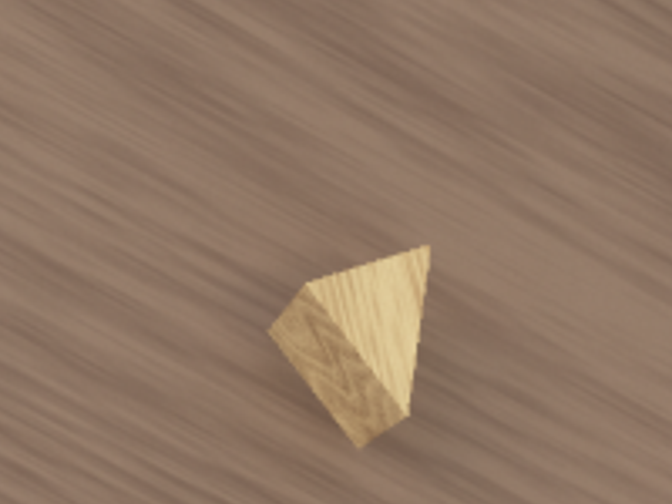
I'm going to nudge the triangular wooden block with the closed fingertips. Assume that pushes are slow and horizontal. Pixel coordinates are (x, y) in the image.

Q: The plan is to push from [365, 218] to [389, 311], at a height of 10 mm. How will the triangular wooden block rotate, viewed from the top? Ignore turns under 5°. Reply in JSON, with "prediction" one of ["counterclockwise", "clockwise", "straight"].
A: {"prediction": "clockwise"}
